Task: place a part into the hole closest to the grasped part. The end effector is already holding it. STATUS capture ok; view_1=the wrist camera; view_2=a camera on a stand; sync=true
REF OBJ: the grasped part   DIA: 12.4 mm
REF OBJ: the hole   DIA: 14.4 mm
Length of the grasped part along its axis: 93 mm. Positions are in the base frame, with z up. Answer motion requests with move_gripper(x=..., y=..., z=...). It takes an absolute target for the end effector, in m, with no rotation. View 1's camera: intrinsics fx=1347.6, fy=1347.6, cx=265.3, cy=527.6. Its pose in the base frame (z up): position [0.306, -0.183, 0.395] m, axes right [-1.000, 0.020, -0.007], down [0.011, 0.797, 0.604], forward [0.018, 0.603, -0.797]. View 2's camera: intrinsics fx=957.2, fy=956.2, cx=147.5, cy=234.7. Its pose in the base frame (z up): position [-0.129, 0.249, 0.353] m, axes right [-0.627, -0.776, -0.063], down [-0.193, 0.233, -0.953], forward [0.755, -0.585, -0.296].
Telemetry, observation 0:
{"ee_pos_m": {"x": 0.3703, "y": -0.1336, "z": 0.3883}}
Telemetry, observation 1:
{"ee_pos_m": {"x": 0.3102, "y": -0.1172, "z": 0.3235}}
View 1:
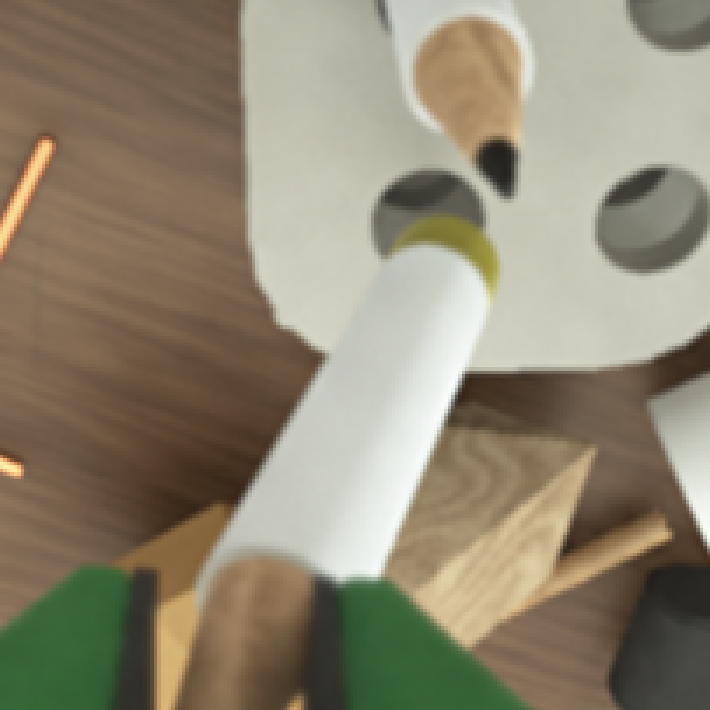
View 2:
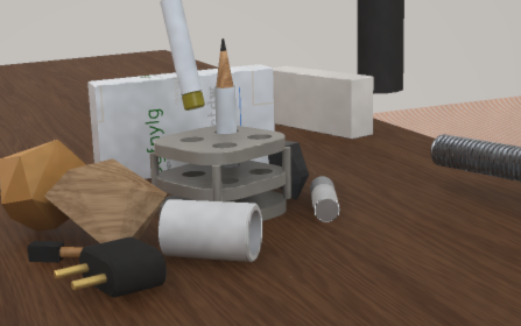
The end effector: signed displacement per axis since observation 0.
{"x": -0.0601, "y": 0.0164, "z": -0.0648}
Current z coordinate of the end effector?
0.3235 m
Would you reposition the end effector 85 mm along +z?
move_gripper(x=0.3102, y=-0.1172, z=0.4085)
